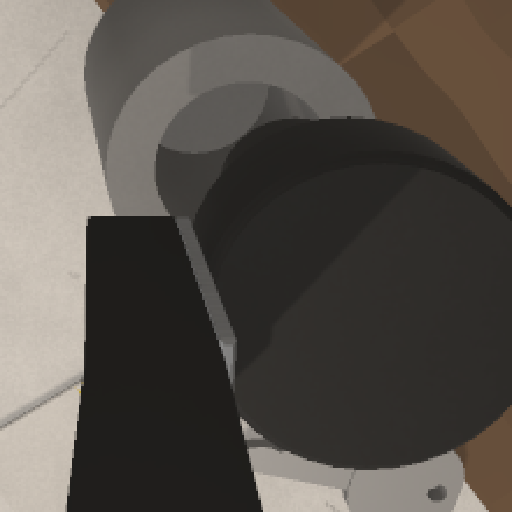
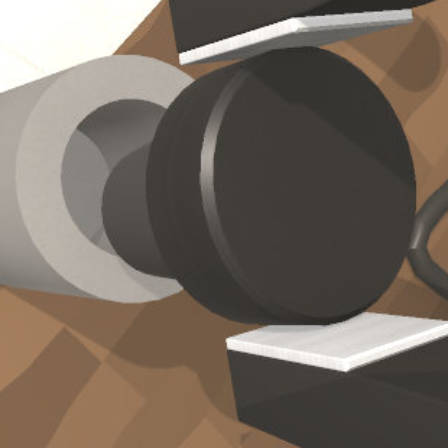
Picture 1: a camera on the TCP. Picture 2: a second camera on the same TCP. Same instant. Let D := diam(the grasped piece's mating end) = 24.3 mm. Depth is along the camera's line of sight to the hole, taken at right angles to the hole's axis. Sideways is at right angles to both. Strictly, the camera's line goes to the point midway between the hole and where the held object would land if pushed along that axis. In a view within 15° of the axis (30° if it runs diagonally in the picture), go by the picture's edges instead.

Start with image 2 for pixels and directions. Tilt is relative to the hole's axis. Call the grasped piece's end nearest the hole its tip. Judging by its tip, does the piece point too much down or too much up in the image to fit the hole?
down
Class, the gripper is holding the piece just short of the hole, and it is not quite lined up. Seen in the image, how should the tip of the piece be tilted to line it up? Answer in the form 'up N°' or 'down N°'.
up 3.7°
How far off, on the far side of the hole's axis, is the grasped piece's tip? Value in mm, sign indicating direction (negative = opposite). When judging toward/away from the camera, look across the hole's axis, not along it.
0.1
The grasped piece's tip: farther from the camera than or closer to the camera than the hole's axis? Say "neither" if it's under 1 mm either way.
neither
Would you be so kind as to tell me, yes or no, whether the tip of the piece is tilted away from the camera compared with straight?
No
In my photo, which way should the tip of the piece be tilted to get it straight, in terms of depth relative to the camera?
Away from the camera
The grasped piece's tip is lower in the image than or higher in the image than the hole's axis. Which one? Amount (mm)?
lower, 5.1 mm
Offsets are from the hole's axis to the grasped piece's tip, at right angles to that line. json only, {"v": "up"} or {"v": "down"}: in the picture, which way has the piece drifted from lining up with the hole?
{"v": "down"}
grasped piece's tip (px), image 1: [292, 189]
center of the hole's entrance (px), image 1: [243, 166]
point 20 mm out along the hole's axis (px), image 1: [279, 229]
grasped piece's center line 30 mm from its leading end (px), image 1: [353, 285]
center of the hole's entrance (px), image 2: [137, 179]
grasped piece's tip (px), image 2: [160, 210]
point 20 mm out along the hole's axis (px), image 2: [201, 172]
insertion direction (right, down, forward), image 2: [-0.58, 0.00, 0.82]
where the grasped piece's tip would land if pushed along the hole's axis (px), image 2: [140, 211]
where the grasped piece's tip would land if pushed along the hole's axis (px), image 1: [279, 169]
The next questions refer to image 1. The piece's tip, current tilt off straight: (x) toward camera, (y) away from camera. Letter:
y
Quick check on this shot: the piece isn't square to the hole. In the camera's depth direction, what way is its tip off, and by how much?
Away from the camera, 5.1°
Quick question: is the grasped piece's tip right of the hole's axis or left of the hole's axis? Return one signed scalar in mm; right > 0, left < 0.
4.1
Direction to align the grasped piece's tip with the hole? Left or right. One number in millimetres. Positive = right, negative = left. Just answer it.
-4.1
